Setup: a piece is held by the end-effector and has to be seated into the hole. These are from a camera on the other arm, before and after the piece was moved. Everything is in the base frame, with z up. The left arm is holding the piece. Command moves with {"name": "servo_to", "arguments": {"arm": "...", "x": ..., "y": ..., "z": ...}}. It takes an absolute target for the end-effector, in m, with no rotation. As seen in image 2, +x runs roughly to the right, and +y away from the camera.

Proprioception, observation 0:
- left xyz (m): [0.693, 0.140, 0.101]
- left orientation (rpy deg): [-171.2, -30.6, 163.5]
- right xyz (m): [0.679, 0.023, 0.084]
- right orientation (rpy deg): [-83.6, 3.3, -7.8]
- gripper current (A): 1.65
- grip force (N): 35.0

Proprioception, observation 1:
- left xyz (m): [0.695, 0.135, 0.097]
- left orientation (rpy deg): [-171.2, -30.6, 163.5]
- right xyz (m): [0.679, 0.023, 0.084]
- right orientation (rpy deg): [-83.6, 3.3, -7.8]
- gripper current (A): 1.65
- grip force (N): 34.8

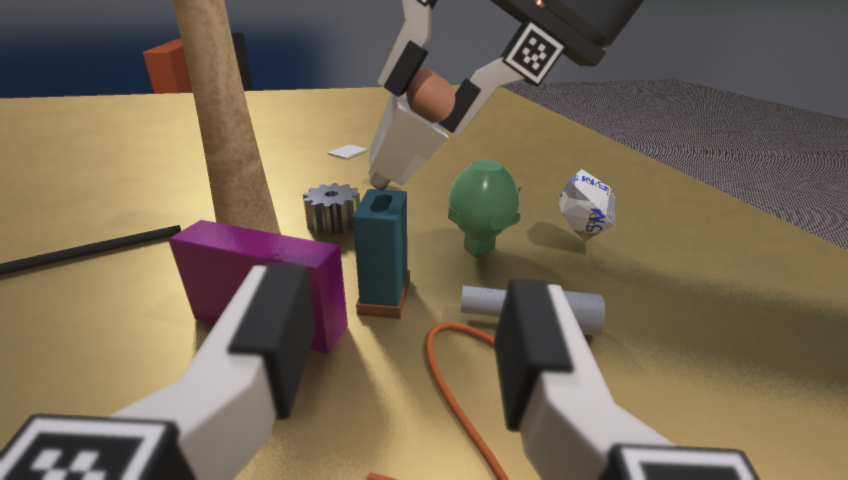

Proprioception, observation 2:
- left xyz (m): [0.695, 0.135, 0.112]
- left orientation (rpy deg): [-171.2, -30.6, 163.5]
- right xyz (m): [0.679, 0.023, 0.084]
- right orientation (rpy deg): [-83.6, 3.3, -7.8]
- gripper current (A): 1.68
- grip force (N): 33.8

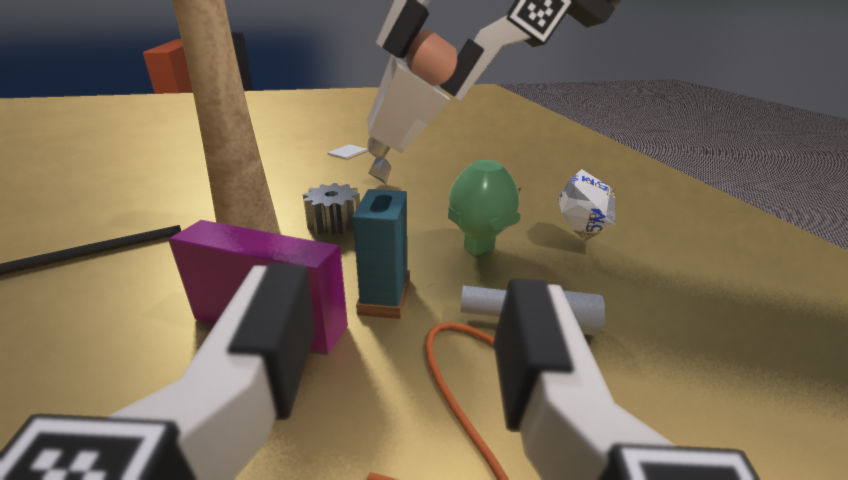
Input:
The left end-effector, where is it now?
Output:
[0.695, 0.135, 0.112]
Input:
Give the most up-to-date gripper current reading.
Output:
1.68 A
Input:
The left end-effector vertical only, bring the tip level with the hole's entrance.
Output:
{"name": "servo_to", "arguments": {"arm": "left", "x": 0.695, "y": 0.135, "z": 0.087}}
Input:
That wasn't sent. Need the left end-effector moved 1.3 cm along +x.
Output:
{"name": "servo_to", "arguments": {"arm": "left", "x": 0.708, "y": 0.135, "z": 0.112}}
